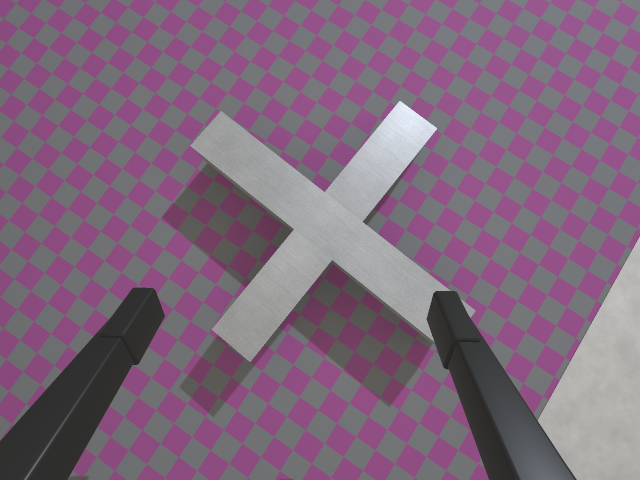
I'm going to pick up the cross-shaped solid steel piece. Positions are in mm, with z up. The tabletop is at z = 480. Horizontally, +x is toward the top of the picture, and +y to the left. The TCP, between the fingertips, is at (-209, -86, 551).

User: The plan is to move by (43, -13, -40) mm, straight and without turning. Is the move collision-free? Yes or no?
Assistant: Yes

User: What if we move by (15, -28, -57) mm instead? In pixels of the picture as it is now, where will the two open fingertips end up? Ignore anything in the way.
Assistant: (265, 265) and (446, 267)

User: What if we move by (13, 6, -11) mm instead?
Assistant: (161, 267) and (403, 270)

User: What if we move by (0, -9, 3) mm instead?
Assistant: (180, 303) and (456, 306)

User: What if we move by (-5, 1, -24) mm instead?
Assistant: (185, 308) and (409, 311)

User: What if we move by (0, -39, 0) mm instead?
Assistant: (266, 302) and (535, 305)

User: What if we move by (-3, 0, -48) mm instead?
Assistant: (206, 301) and (398, 304)

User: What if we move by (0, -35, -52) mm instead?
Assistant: (276, 294) and (463, 296)

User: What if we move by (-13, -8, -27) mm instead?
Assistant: (206, 327) and (428, 329)
